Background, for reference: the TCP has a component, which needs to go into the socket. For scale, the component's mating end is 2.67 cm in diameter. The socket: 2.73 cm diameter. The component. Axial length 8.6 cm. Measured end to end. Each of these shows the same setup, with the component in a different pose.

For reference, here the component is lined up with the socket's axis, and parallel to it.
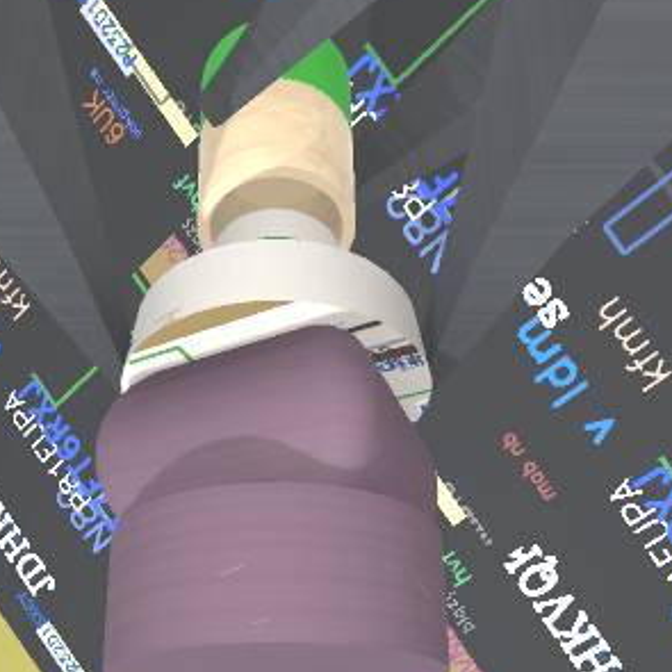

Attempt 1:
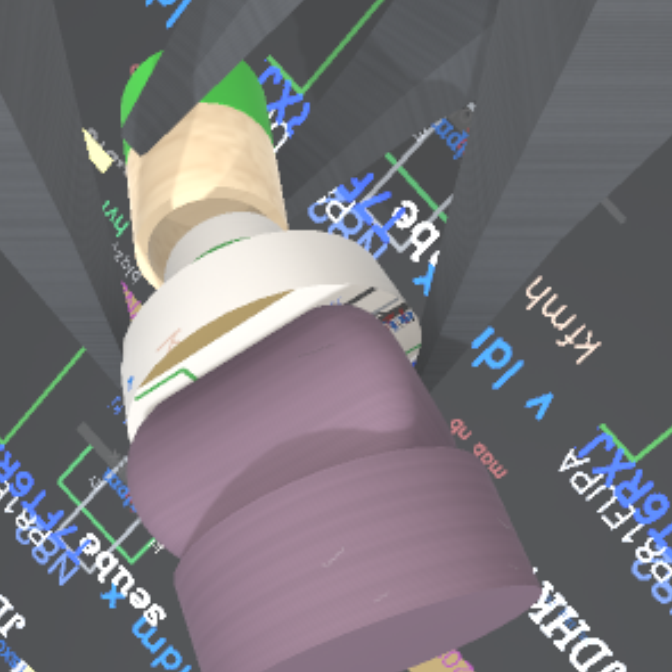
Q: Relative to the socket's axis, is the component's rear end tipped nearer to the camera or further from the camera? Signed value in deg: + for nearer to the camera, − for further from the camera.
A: 0

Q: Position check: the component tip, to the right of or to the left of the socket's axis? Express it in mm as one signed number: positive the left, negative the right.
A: -2.2

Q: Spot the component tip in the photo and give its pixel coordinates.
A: (226, 264)

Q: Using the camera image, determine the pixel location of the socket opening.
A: (213, 251)

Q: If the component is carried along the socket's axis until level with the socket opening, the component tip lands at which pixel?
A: (222, 239)

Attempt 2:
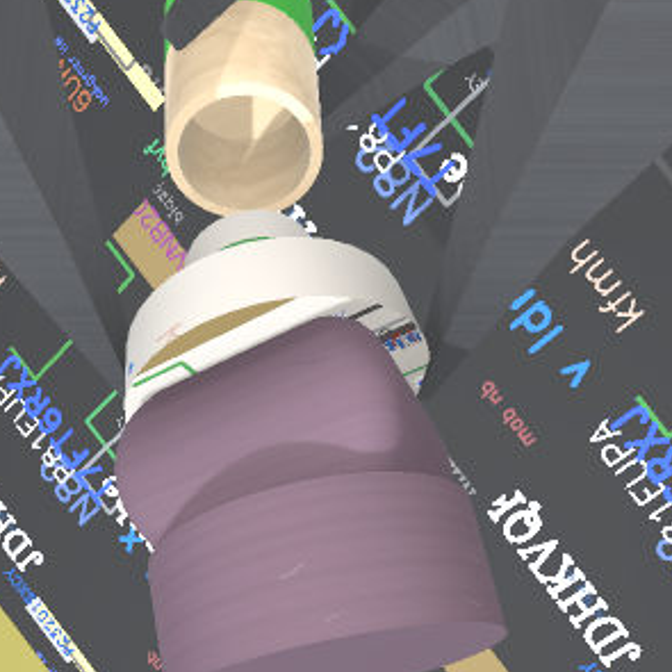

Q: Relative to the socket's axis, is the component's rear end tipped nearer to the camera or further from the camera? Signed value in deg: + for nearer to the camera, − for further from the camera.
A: 0

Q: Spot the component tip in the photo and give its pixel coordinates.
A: (248, 259)

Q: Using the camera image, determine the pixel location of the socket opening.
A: (244, 157)

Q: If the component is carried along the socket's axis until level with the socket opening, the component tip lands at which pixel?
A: (244, 170)

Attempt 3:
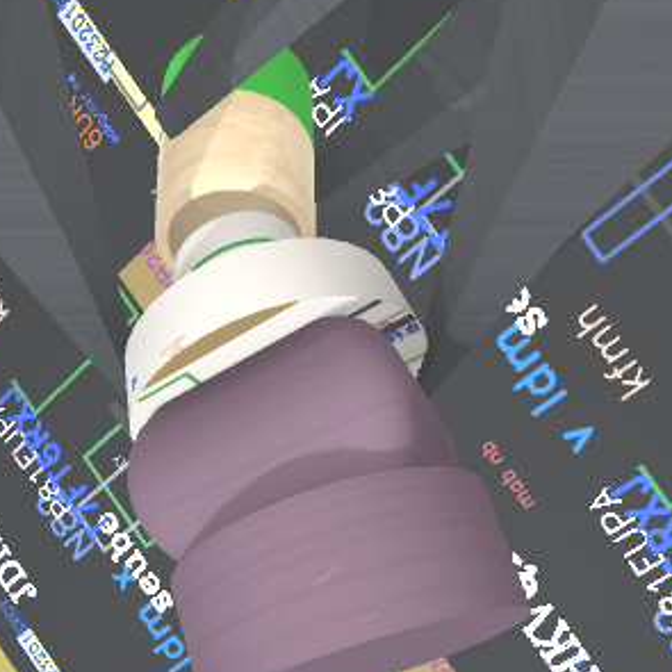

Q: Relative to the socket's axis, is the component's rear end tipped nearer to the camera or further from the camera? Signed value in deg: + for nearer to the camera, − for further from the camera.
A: 0

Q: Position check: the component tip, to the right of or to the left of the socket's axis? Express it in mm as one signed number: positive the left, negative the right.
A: 0.1

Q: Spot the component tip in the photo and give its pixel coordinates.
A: (234, 261)

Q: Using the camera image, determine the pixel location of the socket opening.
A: (235, 244)

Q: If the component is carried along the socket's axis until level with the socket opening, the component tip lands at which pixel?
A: (235, 245)

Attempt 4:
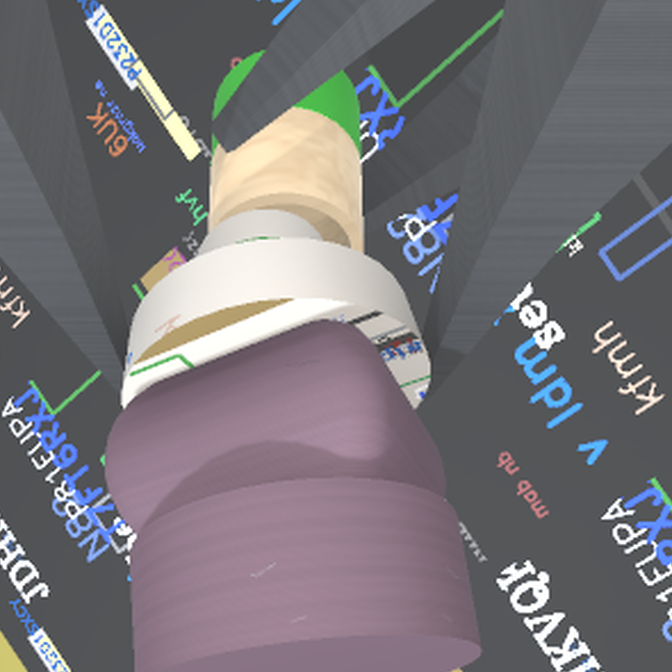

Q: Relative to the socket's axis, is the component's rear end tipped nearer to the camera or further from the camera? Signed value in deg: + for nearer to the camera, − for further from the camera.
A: 0

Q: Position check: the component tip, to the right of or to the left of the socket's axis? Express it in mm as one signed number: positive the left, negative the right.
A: 5.0

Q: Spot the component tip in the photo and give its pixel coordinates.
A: (260, 258)

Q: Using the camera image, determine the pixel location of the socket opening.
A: (285, 256)

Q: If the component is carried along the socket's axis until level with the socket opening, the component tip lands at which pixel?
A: (261, 245)

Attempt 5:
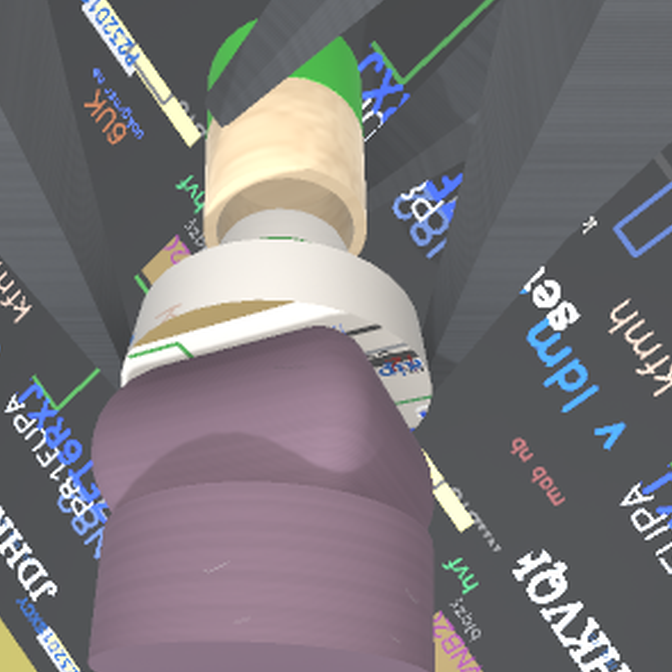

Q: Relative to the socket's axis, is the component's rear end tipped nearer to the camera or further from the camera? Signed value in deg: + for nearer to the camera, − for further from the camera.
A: 0

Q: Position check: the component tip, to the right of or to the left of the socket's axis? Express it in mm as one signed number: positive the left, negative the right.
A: 0.4

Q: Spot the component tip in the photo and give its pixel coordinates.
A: (283, 258)

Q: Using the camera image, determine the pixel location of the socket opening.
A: (285, 235)

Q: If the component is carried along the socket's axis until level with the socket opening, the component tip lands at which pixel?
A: (283, 247)

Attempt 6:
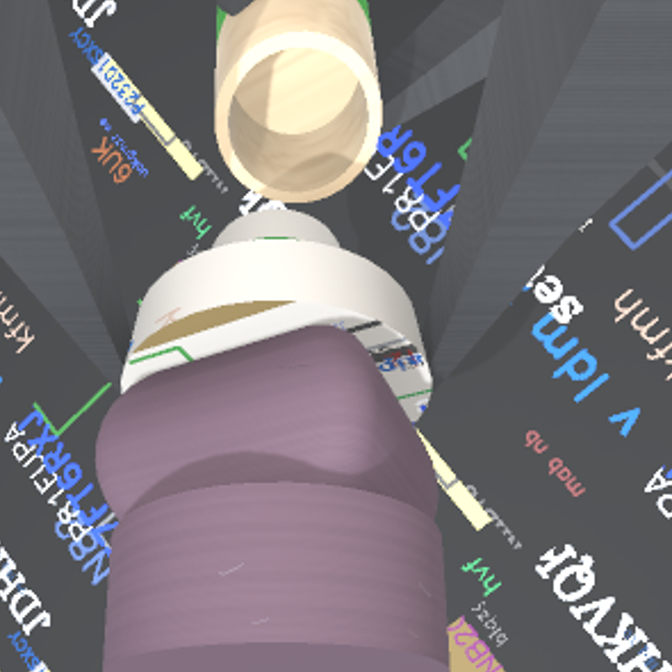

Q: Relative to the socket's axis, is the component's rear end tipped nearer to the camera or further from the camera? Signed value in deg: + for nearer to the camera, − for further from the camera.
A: -10

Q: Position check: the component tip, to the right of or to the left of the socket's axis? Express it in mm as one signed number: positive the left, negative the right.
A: 5.6

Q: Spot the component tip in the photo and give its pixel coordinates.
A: (276, 258)

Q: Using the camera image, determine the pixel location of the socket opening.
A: (298, 126)

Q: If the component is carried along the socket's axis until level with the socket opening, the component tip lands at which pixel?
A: (274, 199)

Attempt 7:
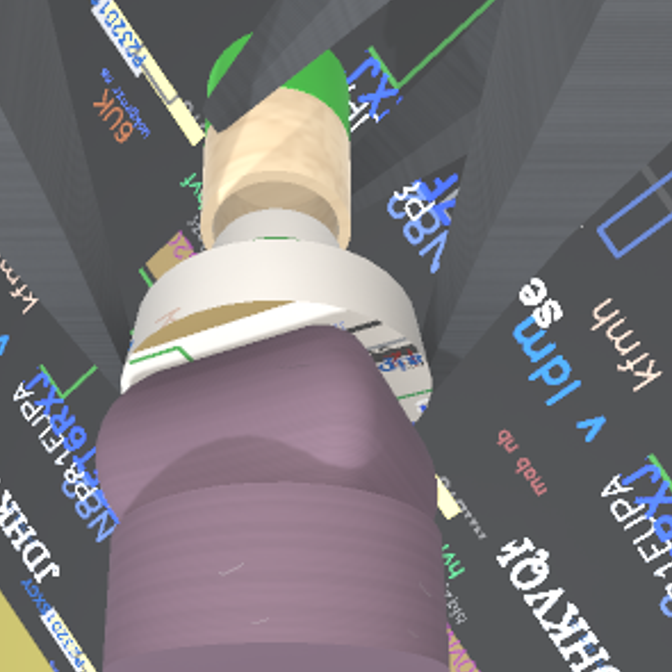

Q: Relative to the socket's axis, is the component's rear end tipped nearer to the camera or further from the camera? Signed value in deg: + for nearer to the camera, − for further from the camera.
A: 0

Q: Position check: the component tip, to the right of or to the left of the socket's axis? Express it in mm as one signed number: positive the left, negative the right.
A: -0.2

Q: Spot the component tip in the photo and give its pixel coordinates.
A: (276, 258)

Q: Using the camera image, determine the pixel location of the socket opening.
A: (275, 233)

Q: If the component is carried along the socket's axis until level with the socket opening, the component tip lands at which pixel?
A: (277, 210)
